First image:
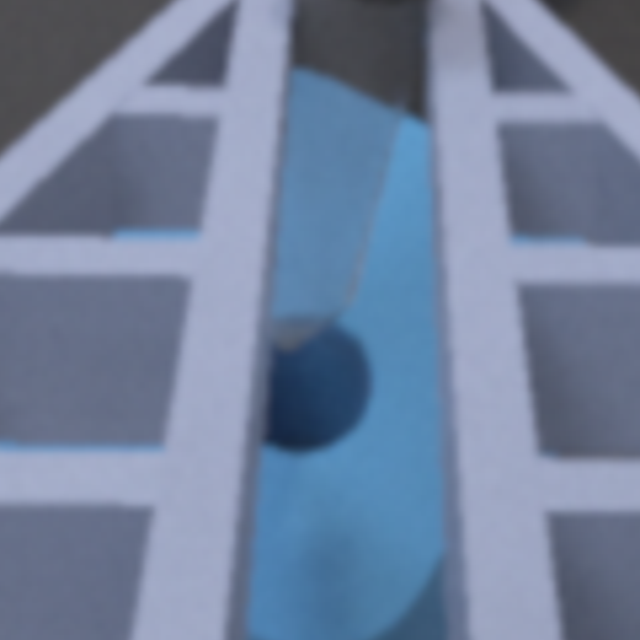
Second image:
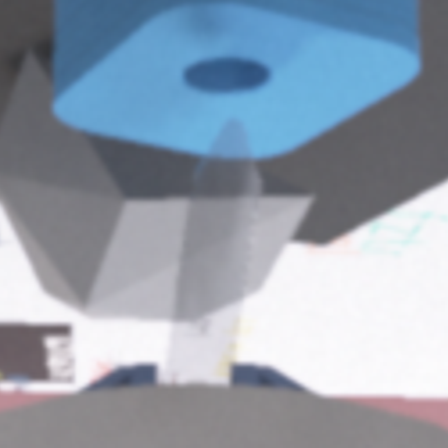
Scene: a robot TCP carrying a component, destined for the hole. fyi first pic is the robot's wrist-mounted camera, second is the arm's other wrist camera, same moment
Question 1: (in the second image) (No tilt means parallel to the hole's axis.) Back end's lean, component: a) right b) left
b
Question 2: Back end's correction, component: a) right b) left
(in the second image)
a
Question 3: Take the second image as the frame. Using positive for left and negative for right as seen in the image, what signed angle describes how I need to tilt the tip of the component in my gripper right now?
9°
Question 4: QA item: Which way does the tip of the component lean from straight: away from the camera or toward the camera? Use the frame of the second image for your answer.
The tip leans 6° toward the camera.
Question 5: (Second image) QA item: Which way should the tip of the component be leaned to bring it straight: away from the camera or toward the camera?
The tip should be leaned 6° away from the camera.
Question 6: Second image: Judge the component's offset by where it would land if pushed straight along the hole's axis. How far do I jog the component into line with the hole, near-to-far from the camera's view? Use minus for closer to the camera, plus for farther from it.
-1 mm
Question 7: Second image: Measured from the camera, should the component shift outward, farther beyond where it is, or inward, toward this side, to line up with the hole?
Inward
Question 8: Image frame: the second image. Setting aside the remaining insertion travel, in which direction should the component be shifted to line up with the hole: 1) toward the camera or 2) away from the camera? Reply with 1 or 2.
1
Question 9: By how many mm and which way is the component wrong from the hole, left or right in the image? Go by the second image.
1 mm right
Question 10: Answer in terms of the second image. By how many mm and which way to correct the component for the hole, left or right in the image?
1 mm left
